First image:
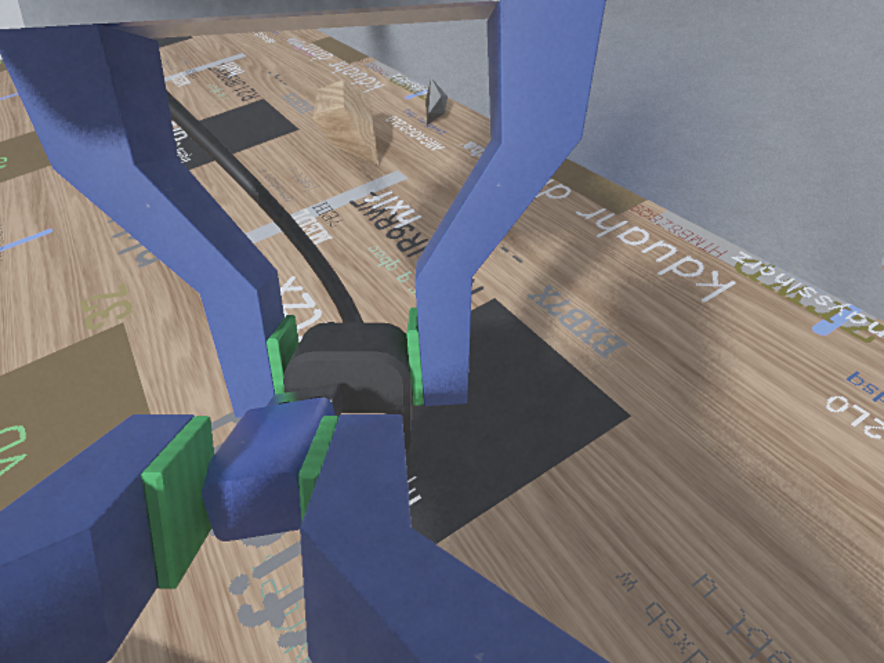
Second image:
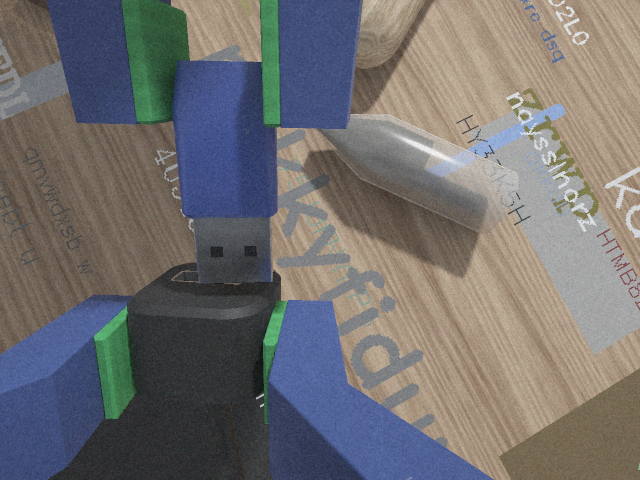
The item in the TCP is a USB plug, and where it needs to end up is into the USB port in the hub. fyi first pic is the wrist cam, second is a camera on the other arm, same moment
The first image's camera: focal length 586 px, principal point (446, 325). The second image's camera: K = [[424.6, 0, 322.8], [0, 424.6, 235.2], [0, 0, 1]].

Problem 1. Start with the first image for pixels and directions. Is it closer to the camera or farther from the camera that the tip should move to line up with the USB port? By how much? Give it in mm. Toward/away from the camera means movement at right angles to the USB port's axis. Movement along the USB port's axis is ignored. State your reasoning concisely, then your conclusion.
The first image: tip at (309, 400), USB port at (353, 427)
The second image: tip at (237, 278), USB port at (210, 277)
Let g be the gap along the axis, d the offset away from the first image's camera, and s the offset to the right in the first image
s ≈ -9.1 mm
In the first image it looks -3.0 mm out along the axis: 0.53 g + 0.85 d + 0.06 s = -3.0
In the second image it looks -0.4 mm out along the axis: 0.95 g + 0.26 d + 0.2 s = -0.4
Solving: g = 2.8 mm, d = -4.6 mm
Answer: farther, 4.6 mm
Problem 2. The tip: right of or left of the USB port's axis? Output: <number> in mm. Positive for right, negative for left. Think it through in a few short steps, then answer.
Tip at (309, 400), USB port at (353, 427)
Gap along the axis ≈ 2.7 mm
Pushed straight in, it lands at (311, 393)
Its miss has a component of 49.4 px left
Scale that way ≈ 5.44 px/mm
Offset = 49.4 / 5.44 = 9.1 mm
Answer: -9.1
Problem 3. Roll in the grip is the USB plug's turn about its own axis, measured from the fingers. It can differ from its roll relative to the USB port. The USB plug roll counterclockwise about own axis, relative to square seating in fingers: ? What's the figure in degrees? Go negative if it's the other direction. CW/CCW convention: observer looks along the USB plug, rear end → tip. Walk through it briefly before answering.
Across its tip, its midline runs from (276, 405) to (341, 394)
Square in the fingers, that would run from (275, 400) to (342, 400)
So it's rolled about 10° counterclockwise
Answer: 10
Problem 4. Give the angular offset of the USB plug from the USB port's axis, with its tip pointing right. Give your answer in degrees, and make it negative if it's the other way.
2
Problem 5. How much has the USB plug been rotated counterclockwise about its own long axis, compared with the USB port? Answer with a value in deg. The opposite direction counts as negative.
10
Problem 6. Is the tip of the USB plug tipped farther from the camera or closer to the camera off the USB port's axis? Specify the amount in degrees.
farther, 5°
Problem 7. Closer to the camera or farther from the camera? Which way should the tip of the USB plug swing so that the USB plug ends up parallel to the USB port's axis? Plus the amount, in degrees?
closer, 5°
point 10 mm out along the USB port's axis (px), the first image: (345, 457)
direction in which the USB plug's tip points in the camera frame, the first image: [-0.03, -0.27, 0.96]
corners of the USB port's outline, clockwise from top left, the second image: (171, 280), (183, 271), (247, 274), (240, 284)
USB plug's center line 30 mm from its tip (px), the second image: (226, 89)
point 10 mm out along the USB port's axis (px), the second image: (208, 225)
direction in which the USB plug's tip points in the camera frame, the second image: [-0.01, 0.94, 0.33]
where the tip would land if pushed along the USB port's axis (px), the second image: (237, 293)
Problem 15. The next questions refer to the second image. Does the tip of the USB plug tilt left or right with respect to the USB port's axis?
right
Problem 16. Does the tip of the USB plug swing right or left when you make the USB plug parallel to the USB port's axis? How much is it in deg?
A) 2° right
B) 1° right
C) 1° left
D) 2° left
D
